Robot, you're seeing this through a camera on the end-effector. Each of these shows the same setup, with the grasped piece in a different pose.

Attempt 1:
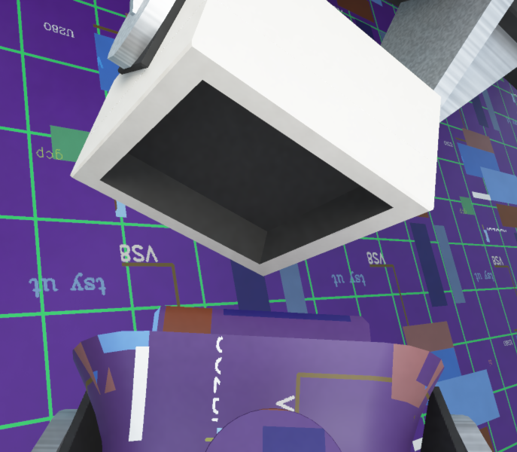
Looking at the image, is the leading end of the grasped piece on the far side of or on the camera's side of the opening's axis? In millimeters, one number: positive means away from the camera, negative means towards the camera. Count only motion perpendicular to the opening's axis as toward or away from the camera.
14.5
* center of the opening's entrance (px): [237, 193]
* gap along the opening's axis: 20.4 mm

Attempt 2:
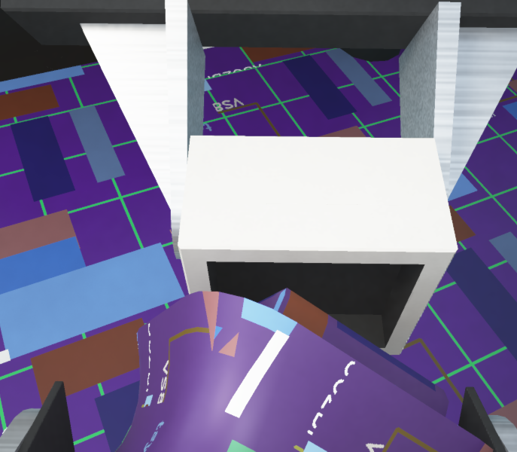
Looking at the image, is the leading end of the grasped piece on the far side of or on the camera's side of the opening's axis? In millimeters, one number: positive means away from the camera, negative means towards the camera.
-6.6
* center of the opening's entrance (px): [308, 310]
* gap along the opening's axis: 11.4 mm

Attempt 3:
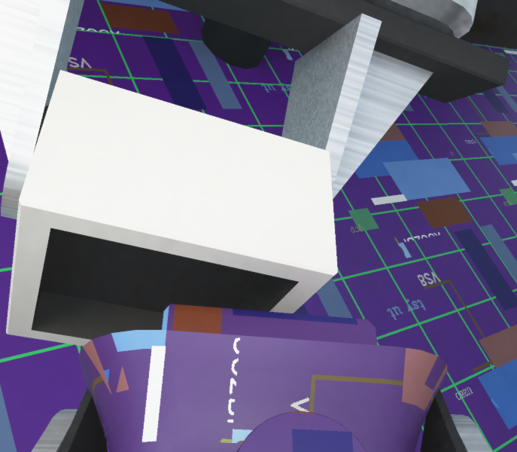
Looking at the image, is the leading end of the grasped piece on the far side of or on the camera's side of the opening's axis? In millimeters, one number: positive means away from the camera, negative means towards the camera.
4.9
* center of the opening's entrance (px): [153, 308]
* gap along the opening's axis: 4.1 mm

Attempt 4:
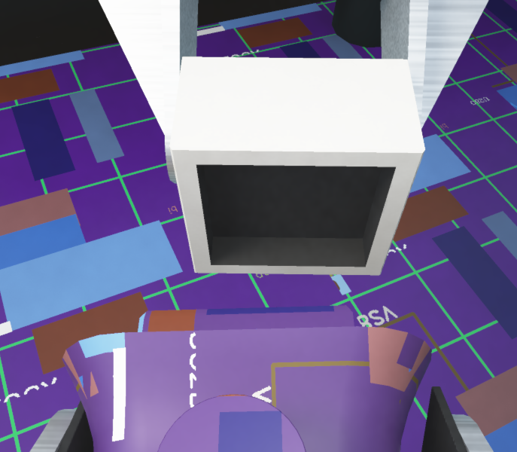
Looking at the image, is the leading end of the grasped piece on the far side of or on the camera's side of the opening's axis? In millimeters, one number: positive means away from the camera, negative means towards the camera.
-3.8
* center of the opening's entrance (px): [291, 222]
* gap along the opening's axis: 29.0 mm

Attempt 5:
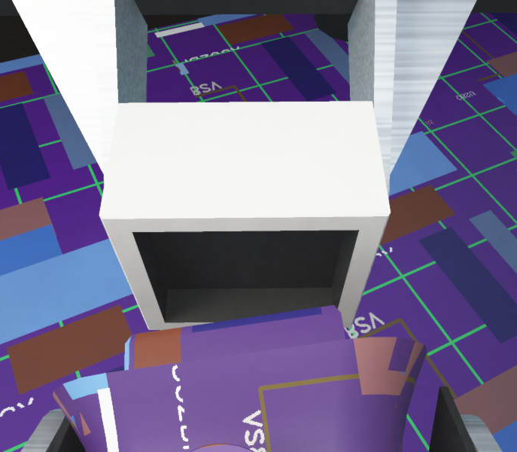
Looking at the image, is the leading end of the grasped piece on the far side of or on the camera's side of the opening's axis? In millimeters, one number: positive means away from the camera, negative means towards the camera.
-2.2
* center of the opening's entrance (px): [248, 283]
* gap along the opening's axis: 13.4 mm

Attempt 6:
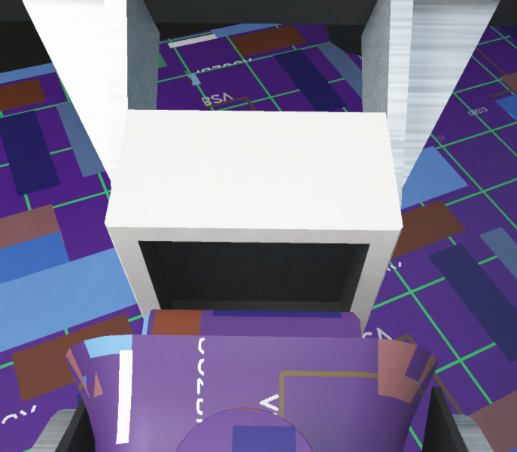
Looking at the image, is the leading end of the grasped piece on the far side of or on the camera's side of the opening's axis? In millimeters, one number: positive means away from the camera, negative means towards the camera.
0.0
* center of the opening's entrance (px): [254, 295]
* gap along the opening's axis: 10.1 mm
